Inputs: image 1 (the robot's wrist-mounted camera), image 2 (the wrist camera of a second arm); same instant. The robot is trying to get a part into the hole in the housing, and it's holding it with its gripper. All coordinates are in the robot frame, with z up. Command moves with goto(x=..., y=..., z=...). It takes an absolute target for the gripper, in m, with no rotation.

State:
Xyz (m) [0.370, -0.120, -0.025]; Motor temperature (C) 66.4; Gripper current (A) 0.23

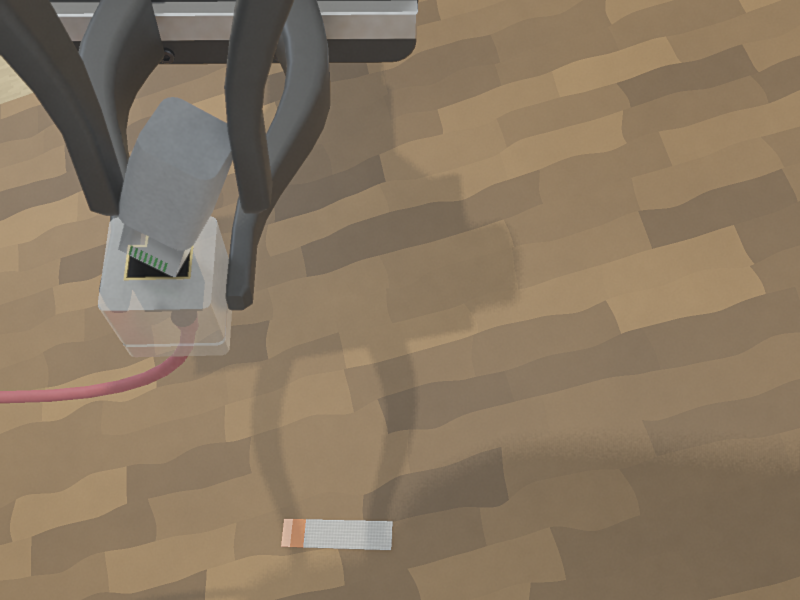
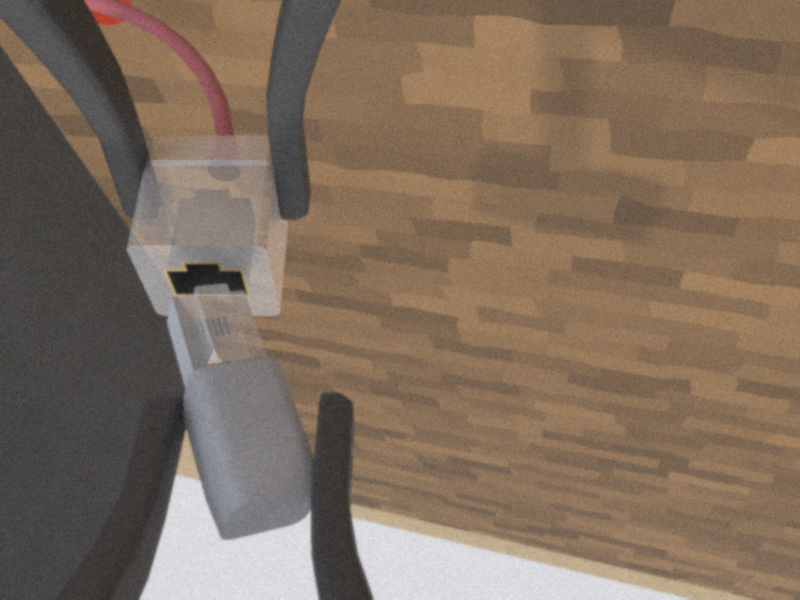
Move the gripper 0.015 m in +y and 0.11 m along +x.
goto(x=0.480, y=-0.105, z=-0.025)
